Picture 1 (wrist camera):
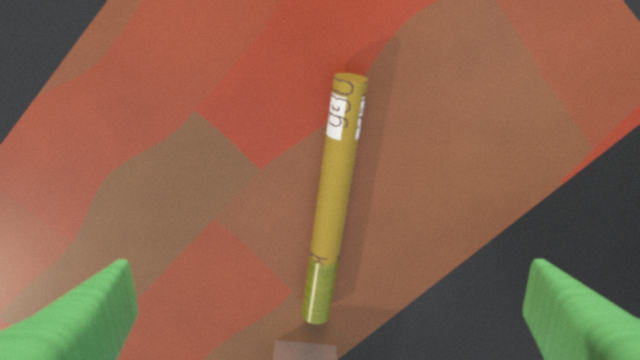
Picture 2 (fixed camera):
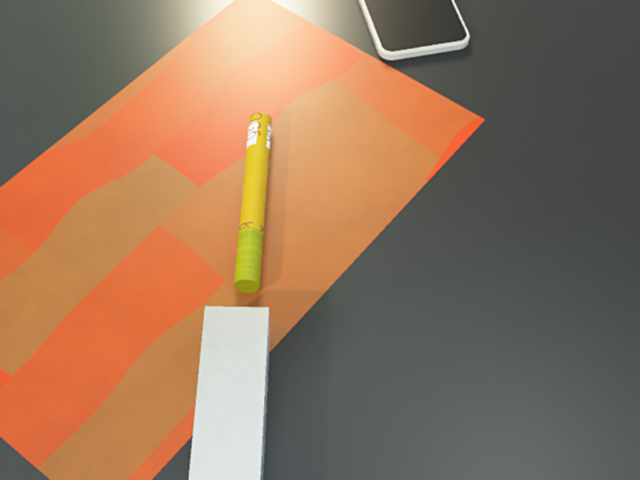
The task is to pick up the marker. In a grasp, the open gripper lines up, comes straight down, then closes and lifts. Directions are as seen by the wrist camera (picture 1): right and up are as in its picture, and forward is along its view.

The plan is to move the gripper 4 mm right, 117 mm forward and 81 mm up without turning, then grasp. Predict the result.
It slips out as the fingers close.

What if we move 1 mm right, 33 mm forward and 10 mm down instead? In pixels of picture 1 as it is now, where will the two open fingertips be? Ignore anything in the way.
(174, 296) and (487, 296)

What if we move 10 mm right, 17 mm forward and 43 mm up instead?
(193, 121) and (540, 119)

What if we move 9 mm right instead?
(170, 287) and (563, 287)

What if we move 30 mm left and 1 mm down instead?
(13, 292) and (404, 292)

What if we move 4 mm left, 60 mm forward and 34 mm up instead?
(181, 159) and (449, 158)
